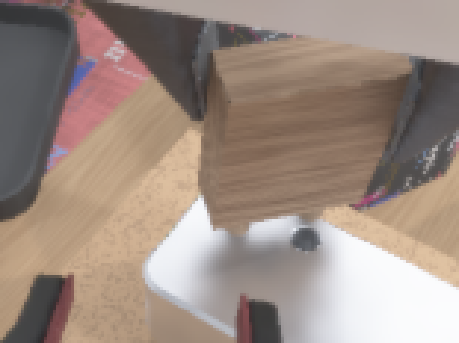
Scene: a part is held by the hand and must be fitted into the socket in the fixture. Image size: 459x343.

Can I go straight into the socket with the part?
No. Swing the part's tail end 2° to the left, pivoting on its leading end. Twist it 48° clockwise, as seen from its tail end. Then guide it straight in.

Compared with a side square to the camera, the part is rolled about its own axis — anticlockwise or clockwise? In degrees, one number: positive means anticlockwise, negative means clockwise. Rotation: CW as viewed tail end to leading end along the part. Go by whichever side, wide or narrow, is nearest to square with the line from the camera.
+29

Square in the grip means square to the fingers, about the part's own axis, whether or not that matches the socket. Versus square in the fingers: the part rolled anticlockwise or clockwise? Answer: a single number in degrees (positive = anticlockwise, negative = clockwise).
+30

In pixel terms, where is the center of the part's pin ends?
x=272, y=217

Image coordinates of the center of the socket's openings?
x=272, y=221

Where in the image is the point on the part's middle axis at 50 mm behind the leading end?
x=305, y=91

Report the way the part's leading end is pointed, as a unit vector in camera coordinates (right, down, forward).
[-0.03, 0.45, 0.89]

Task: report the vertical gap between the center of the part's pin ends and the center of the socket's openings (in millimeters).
1.7 mm

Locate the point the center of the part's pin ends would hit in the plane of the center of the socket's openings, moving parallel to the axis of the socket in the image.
x=272, y=221
